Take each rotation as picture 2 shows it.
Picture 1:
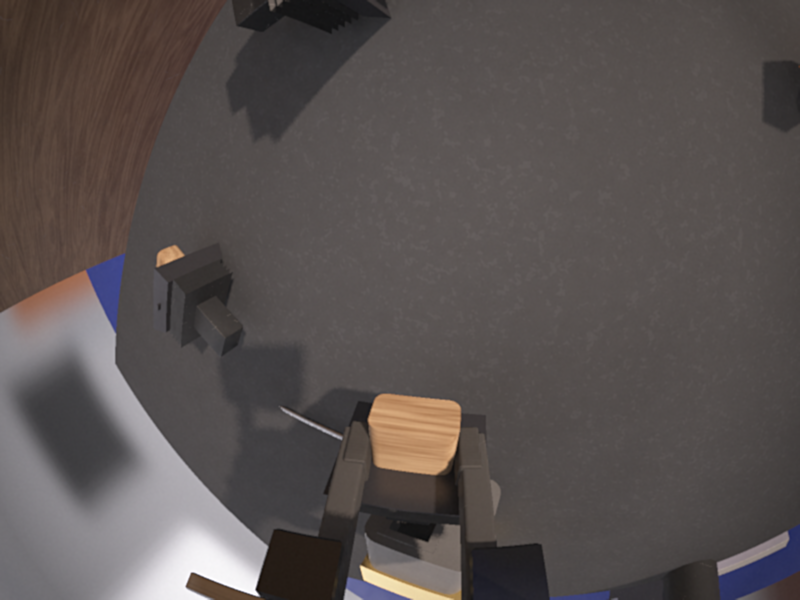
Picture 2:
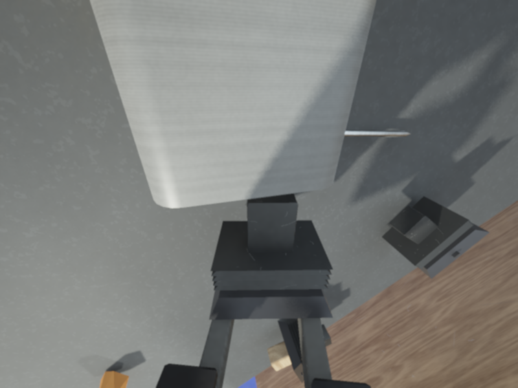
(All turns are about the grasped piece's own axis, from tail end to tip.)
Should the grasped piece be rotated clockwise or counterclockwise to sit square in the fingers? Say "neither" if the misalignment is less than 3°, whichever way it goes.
clockwise
